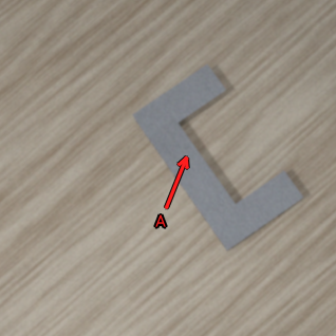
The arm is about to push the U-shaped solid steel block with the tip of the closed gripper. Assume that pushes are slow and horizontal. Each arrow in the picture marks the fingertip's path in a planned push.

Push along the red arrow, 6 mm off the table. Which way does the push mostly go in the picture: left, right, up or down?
up

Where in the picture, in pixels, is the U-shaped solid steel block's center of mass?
(208, 163)

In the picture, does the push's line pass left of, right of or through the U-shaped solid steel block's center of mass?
Left of it

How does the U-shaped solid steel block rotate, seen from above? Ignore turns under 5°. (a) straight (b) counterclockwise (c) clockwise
c
